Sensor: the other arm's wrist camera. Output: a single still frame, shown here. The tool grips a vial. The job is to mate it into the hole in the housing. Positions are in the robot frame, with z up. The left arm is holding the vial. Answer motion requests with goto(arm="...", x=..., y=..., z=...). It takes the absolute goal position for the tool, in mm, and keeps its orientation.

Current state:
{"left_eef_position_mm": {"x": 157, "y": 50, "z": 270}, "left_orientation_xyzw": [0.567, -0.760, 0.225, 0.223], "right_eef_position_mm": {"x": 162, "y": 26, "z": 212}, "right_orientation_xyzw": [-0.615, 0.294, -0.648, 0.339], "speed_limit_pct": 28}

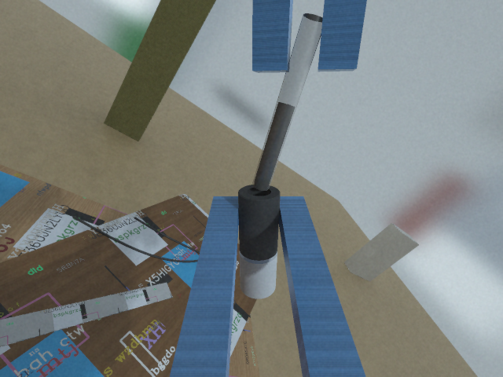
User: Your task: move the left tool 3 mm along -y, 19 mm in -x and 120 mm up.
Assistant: goto(arm="left", x=138, y=47, z=390)
